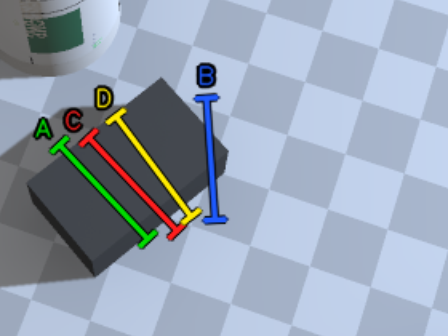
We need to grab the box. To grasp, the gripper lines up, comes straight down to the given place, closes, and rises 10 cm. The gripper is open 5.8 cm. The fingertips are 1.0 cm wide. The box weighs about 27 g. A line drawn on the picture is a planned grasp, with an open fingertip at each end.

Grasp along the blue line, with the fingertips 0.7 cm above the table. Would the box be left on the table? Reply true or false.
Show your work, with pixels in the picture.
Open fingertips: (206, 98) and (215, 219)
Way in: clear.
The fingers overlap it by 2.4 cm from their tips.
They meet a corner or a slope.
That's too steep for friction to hold.
Answer: true
